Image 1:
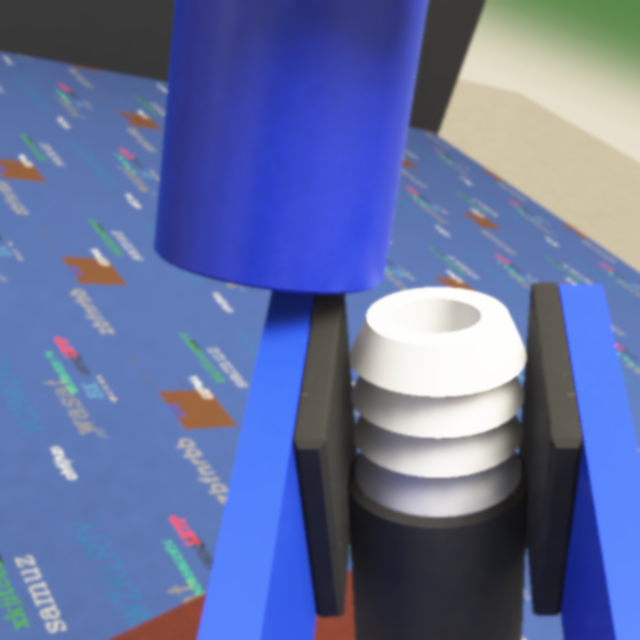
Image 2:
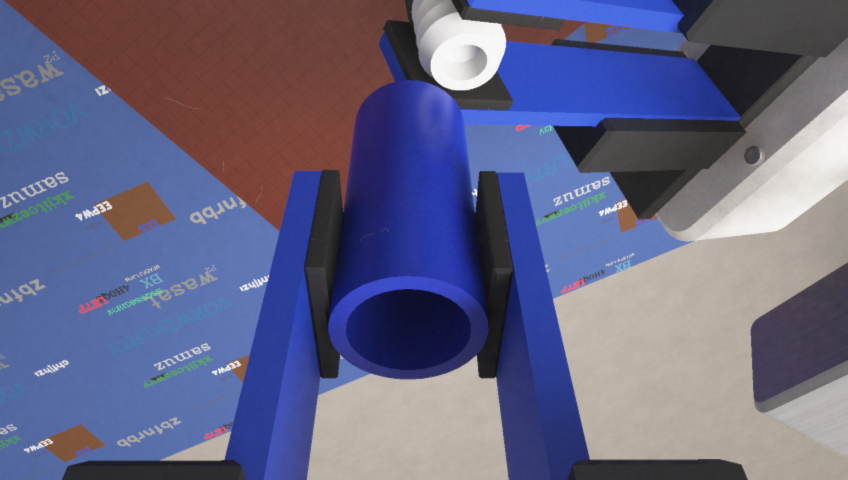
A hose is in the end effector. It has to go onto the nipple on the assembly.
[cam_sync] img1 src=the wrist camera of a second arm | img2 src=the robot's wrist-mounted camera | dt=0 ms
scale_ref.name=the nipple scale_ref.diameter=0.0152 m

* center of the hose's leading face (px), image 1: x=270, y=263
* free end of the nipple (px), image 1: x=437, y=315
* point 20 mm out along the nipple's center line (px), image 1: x=437, y=71
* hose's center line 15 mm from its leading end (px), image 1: x=292, y=88
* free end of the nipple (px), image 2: x=465, y=63
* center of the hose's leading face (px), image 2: x=409, y=129
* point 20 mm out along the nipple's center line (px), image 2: x=485, y=148
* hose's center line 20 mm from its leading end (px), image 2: x=409, y=197
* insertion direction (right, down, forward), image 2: [-0.11, -0.81, 0.58]
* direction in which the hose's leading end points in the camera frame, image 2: [-0.01, -0.66, 0.75]
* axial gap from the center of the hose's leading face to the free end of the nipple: 2.7 mm
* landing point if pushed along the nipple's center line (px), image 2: x=408, y=119
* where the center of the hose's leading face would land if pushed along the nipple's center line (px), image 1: x=273, y=292
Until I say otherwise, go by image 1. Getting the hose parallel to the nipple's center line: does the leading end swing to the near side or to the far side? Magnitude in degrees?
9° to the far side
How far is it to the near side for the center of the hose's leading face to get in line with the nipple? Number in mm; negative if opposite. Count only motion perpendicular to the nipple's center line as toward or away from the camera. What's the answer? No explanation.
6.4
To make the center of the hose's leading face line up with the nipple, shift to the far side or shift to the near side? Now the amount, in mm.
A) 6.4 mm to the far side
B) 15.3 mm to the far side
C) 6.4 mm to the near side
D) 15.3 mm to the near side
C
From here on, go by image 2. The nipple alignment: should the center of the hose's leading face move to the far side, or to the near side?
near side
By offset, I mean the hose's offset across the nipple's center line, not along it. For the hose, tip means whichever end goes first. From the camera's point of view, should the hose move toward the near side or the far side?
Toward the near side.
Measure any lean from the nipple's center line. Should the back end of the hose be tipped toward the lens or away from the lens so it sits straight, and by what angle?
Away from the lens, 14°
